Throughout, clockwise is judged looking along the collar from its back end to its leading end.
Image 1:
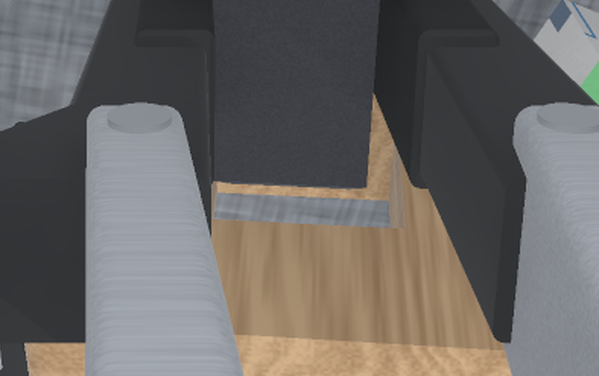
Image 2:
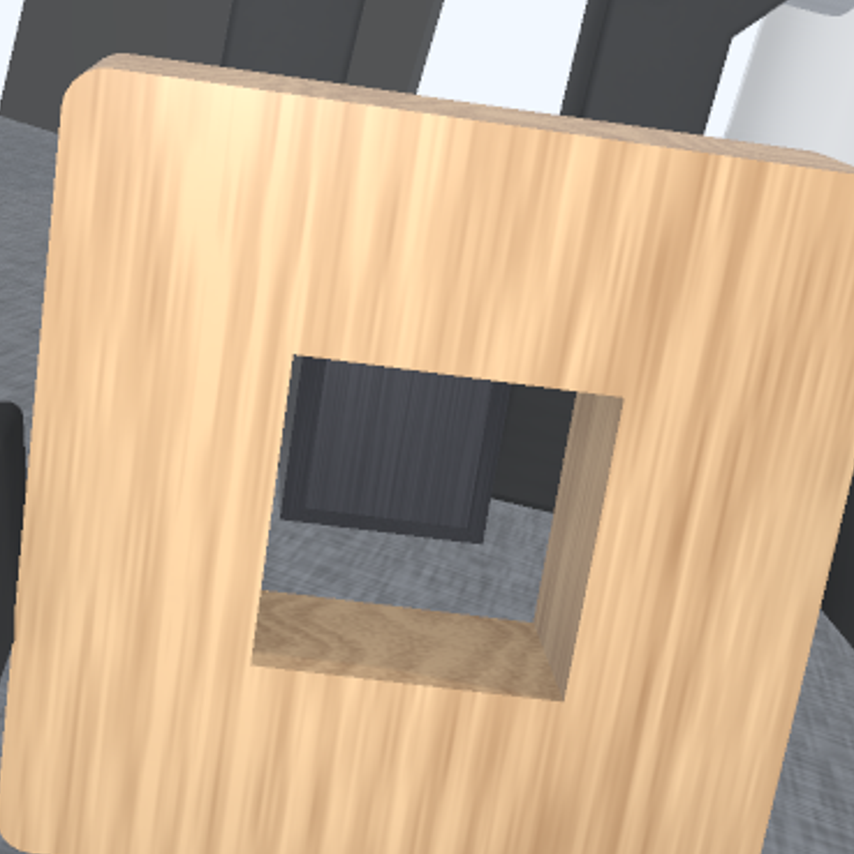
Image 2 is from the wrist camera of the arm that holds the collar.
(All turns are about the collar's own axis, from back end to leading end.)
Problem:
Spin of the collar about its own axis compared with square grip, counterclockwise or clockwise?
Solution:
clockwise
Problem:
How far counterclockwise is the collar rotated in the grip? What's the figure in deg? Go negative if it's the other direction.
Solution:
-8
